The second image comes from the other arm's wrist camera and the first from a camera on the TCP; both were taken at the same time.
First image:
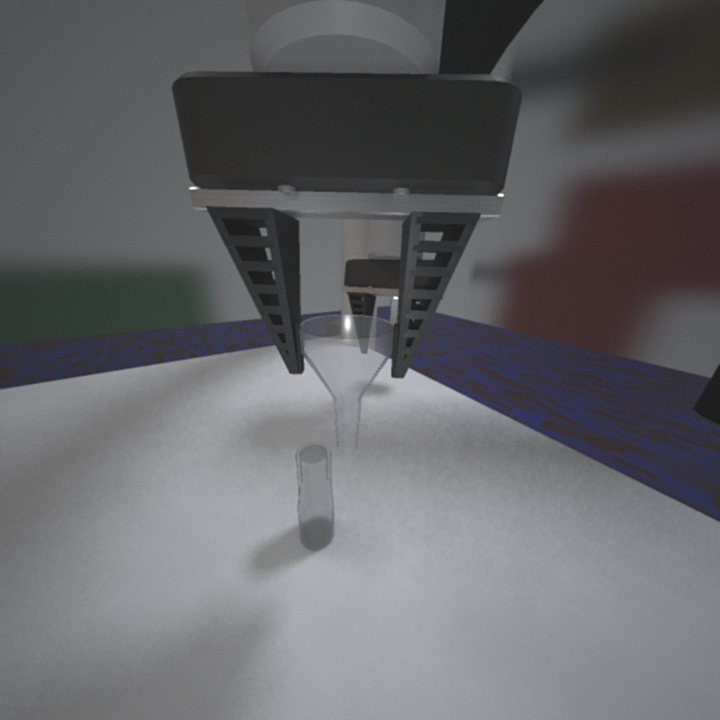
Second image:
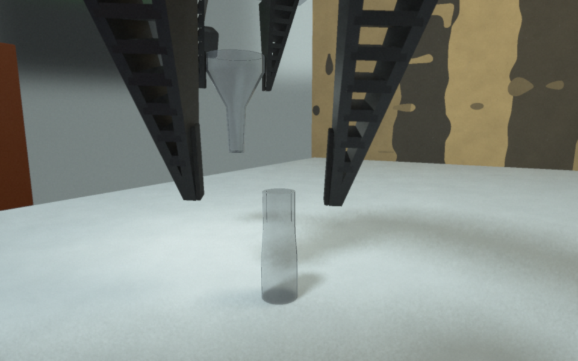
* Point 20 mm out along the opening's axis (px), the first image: [312, 426]
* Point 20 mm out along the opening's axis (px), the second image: [278, 160]
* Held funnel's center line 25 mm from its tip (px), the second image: [236, 114]
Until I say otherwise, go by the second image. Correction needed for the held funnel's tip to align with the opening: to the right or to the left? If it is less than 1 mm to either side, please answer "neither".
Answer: Right
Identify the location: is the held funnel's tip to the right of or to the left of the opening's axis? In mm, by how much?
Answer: 27.2 mm left
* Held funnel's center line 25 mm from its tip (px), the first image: [347, 404]
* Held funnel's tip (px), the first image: [347, 447]
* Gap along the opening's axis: 24.3 mm
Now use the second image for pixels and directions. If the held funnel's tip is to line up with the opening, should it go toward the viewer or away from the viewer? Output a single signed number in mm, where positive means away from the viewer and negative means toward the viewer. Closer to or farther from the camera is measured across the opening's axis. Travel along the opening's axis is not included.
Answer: -14.0
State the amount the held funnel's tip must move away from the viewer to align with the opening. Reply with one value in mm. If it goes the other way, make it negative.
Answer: -14.0
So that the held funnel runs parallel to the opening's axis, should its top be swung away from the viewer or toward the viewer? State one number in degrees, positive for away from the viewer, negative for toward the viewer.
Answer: 0
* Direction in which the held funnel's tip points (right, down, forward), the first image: [-0.03, 0.92, 0.38]
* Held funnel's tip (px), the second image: [236, 152]
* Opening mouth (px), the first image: [313, 453]
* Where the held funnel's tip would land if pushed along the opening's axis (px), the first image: [346, 484]
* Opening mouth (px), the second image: [278, 191]
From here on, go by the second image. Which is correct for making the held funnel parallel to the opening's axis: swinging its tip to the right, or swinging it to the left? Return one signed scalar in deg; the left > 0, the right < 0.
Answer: -1
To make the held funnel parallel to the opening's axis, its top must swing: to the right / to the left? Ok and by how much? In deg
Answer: 1° left
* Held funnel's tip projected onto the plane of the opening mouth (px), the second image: [237, 188]
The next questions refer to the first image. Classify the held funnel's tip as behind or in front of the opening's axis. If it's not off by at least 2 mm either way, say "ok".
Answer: In front
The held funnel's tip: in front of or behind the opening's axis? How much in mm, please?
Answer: 24.5 mm in front
